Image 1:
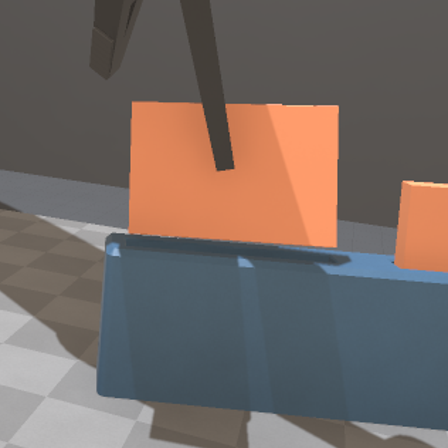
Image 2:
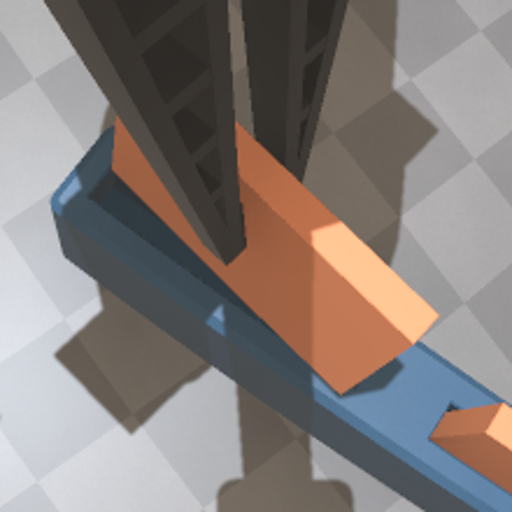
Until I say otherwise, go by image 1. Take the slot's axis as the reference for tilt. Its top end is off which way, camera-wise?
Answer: Away from the camera.

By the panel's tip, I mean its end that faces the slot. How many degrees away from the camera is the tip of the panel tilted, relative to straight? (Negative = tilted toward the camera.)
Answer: -5°

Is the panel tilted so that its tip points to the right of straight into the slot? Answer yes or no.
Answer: yes

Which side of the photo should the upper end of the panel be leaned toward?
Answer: The right.

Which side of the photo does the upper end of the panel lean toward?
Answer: The left.
